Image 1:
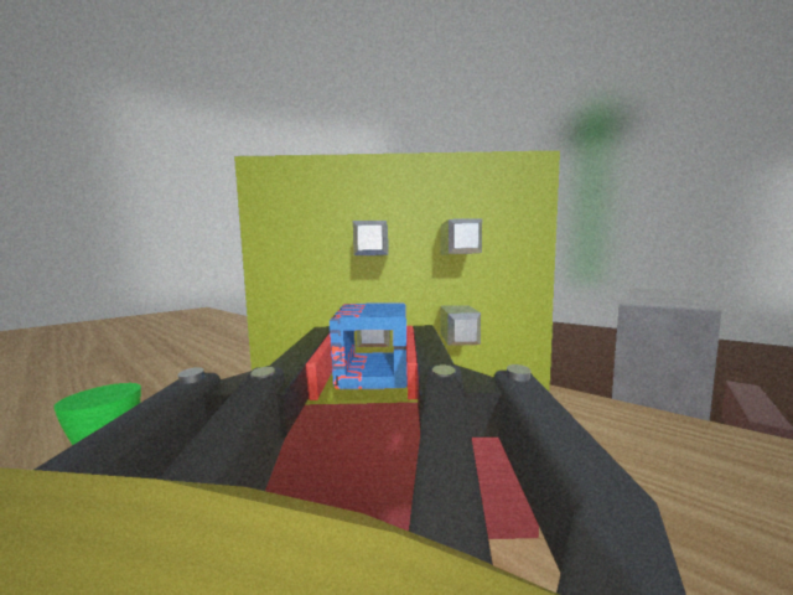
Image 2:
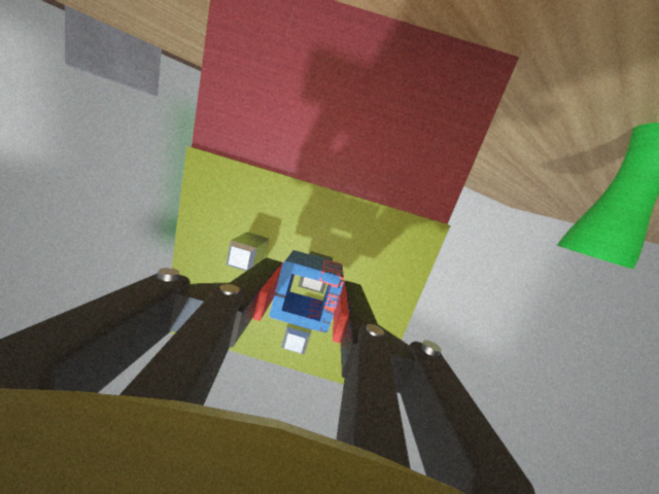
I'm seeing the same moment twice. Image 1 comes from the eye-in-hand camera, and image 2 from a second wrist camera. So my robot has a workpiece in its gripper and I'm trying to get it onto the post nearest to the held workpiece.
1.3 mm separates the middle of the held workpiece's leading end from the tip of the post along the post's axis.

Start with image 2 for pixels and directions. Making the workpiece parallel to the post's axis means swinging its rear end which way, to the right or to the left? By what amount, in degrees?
left, 1.5 degrees
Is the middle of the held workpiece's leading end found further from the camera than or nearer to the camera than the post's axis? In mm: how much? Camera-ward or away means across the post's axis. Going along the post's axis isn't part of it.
nearer, 0.1 mm
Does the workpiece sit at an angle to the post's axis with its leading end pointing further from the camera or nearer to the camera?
further
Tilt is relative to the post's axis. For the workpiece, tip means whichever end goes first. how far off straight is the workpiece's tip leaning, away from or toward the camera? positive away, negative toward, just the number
+4.4°
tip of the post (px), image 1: [372, 332]
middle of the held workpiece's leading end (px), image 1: [374, 333]
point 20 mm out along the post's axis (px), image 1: [367, 348]
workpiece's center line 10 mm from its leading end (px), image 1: [372, 343]
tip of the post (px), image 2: [313, 280]
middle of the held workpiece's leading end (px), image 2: [311, 280]
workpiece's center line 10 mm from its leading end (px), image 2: [308, 288]
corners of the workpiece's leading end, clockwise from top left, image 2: [292, 249], [343, 263], [328, 310], [279, 296]
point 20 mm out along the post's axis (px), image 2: [306, 301]
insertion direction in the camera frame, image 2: [0.07, -0.26, 0.96]
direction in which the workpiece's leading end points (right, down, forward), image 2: [0.02, -0.20, 0.98]
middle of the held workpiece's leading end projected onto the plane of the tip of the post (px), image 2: [311, 279]
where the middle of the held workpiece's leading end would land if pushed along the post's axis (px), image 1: [375, 332]
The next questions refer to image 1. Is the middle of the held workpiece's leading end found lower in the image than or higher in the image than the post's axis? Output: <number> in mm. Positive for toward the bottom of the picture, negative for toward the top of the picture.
0.1
